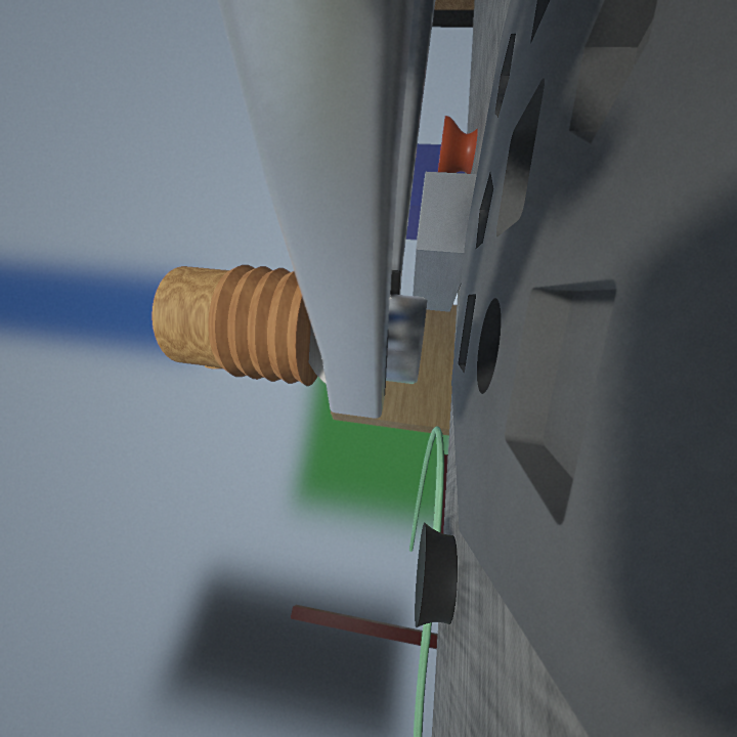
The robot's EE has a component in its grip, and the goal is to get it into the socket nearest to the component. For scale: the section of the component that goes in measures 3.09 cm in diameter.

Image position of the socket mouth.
(487, 346)
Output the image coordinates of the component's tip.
(421, 341)
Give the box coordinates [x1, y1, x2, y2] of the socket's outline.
[476, 298, 501, 393]
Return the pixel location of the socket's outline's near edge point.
(498, 347)
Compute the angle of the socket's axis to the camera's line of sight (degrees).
79°
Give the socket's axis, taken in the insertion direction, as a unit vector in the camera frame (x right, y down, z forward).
[0.99, 0.12, -0.12]
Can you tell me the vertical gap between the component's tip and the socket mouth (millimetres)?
23 mm
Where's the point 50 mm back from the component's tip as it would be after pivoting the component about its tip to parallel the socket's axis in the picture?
(287, 326)
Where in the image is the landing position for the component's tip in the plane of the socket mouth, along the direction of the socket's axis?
(487, 348)
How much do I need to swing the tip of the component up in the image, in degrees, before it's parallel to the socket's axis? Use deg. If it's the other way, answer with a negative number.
0
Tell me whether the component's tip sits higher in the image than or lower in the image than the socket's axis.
Lower
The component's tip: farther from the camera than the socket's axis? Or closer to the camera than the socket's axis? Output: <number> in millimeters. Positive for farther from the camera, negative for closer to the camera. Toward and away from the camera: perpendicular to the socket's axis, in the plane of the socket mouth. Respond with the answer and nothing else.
-1
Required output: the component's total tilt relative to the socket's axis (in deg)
0°
